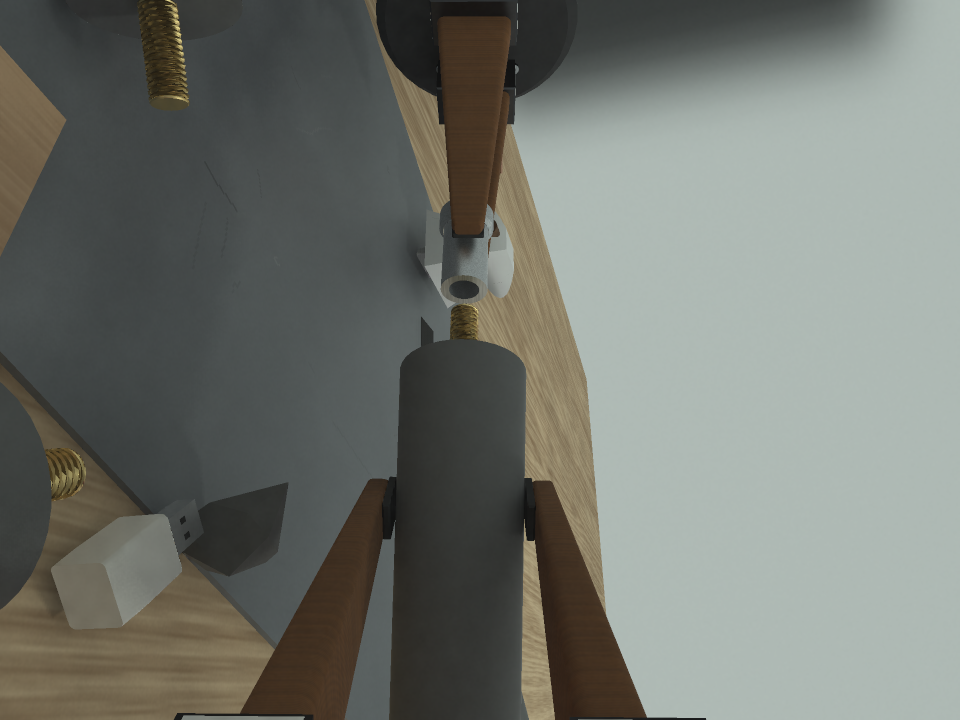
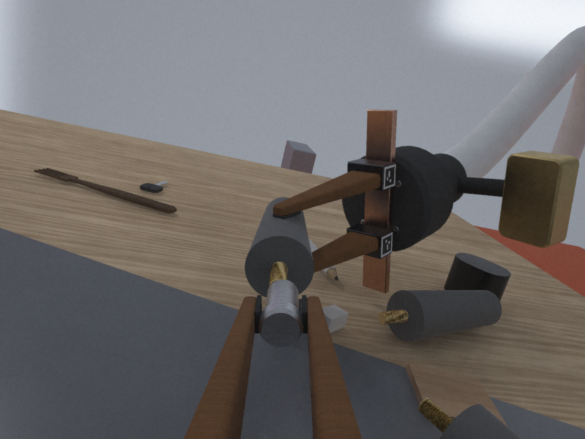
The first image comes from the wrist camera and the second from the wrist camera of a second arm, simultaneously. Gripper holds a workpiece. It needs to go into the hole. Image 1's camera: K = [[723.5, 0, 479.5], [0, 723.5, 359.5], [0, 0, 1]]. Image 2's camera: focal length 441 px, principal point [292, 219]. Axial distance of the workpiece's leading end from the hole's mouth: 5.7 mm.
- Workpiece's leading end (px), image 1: [464, 311]
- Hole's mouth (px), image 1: [464, 289]
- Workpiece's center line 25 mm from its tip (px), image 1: [462, 387]
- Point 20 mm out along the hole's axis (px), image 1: [461, 348]
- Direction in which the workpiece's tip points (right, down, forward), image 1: [0.01, -0.85, 0.53]
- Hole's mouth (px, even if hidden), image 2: [282, 293]
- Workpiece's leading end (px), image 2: [277, 287]
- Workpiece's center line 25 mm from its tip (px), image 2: [279, 265]
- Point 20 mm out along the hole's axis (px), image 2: [284, 274]
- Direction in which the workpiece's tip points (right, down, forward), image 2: [-0.01, 0.29, -0.96]
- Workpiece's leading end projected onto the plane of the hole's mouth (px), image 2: [277, 293]
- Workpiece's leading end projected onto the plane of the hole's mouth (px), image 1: [465, 295]
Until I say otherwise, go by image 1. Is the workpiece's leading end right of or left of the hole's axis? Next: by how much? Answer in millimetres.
0.4 mm right
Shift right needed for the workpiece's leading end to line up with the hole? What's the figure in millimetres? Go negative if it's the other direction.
-0.4
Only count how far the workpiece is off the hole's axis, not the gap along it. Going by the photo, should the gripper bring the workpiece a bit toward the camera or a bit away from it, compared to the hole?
A bit toward the camera, 2.5 mm.
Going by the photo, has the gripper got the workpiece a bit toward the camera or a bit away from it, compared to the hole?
A bit away from the camera, 2.5 mm.
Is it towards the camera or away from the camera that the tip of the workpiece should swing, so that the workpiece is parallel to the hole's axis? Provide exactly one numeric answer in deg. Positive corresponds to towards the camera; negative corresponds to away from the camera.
0
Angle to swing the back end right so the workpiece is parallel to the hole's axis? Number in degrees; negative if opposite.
-1
